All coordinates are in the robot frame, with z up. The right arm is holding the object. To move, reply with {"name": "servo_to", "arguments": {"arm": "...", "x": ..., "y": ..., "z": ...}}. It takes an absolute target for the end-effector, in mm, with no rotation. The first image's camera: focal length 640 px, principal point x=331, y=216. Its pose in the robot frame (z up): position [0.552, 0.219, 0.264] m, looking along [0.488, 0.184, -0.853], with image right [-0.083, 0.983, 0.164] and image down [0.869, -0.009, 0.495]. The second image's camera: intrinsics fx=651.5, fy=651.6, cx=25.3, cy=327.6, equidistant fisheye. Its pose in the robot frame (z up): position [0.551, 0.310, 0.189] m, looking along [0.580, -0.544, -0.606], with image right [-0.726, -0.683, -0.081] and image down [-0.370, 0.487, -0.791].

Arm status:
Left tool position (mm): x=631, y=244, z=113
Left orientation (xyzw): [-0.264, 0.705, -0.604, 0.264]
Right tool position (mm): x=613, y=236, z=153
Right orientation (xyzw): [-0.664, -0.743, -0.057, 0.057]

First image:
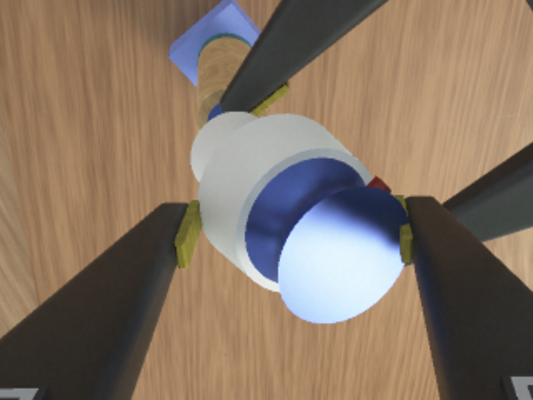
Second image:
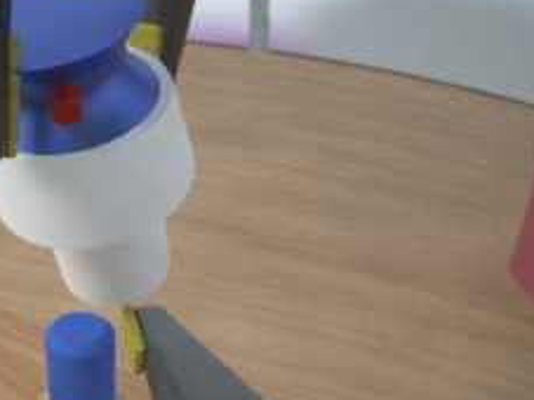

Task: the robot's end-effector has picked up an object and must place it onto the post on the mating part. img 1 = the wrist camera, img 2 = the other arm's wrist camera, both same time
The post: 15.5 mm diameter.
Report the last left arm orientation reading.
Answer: [-0.264, 0.705, -0.604, 0.264]
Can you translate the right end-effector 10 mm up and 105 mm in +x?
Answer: {"name": "servo_to", "arguments": {"arm": "right", "x": 718, "y": 236, "z": 163}}
